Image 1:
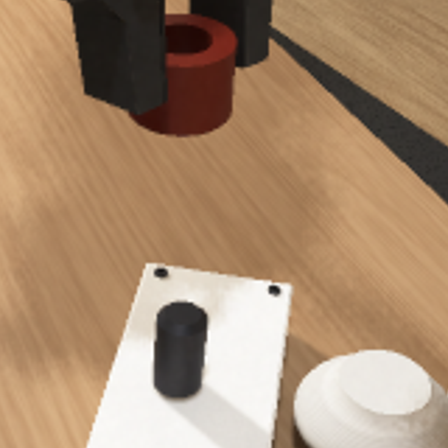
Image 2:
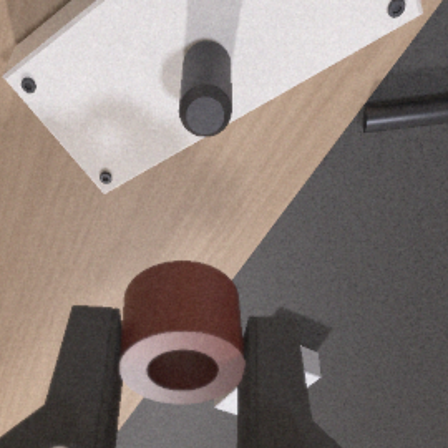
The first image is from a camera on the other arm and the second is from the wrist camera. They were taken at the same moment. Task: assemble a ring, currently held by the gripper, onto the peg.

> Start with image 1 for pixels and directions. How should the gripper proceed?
Swing the ring's back end 2.2° right and 2.4° to the far side, pivoting on its leading end. Shift the ring 5.0 mm right and 8.7 mm to the near side. Then guide it straight on.
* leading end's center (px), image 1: (179, 108)
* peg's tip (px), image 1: (183, 312)
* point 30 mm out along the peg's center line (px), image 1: (191, 216)
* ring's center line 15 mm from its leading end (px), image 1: (181, 50)
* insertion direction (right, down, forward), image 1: [-0.09, 0.79, 0.61]
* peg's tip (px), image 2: (205, 116)
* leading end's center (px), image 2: (181, 302)
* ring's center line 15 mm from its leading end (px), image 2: (182, 360)
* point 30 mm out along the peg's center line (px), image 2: (202, 192)
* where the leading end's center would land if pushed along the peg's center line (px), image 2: (190, 150)
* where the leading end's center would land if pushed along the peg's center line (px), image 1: (165, 289)
